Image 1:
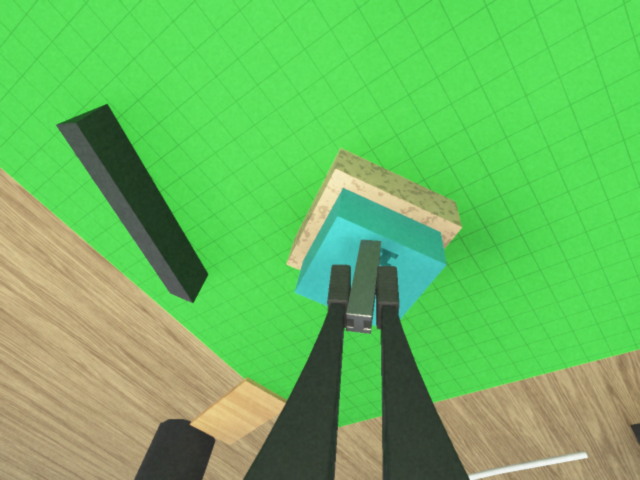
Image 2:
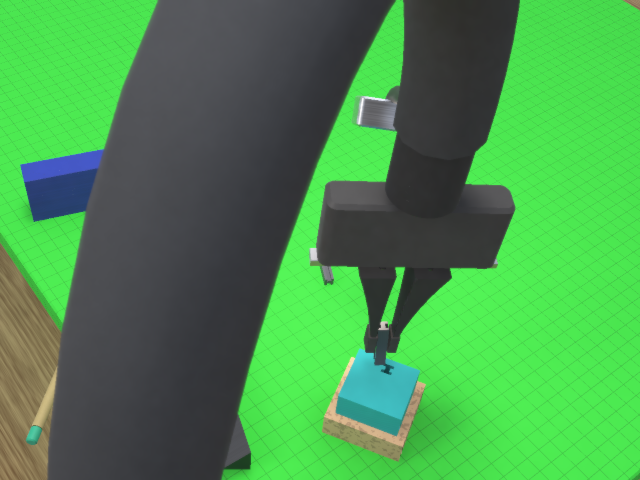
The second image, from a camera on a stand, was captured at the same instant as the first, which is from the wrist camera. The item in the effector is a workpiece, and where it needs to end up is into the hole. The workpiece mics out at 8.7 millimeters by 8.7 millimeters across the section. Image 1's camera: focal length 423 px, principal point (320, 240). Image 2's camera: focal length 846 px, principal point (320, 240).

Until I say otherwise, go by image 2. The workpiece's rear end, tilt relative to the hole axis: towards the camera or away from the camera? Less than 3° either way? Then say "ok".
ok

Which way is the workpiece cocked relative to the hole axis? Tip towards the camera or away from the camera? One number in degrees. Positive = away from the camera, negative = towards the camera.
-0.5

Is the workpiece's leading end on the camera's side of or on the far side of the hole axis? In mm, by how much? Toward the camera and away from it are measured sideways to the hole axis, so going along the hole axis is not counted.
far side, 4.5 mm

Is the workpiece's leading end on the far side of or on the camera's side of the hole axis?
far side

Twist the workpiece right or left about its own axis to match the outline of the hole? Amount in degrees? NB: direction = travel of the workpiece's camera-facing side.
left, 25.9°
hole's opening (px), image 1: (384, 258)
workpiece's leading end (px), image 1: (370, 248)
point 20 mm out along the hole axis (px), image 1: (384, 288)
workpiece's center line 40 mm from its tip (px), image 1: (360, 312)
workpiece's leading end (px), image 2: (379, 361)
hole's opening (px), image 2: (387, 369)
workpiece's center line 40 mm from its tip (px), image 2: (382, 330)
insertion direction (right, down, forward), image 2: [-0.07, 0.68, 0.73]
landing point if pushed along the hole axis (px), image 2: (378, 362)
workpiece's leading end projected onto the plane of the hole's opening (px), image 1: (370, 245)

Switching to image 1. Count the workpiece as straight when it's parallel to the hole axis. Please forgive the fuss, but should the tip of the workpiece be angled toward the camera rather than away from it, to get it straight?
Yes

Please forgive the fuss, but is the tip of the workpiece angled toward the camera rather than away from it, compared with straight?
No
